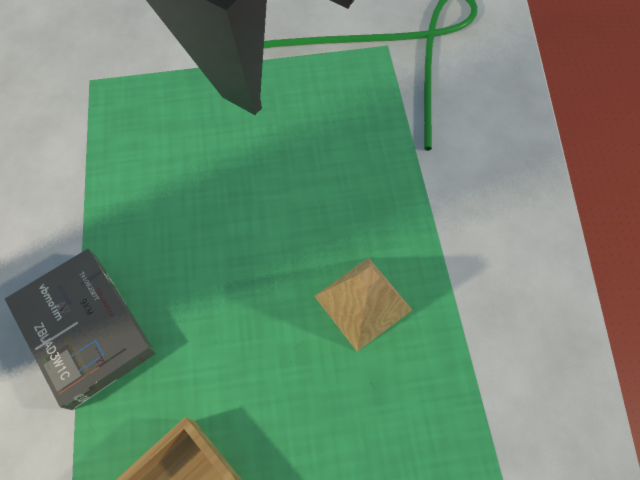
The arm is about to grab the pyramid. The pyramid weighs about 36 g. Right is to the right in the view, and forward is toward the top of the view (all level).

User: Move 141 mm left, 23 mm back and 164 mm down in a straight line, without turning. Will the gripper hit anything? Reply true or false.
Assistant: false
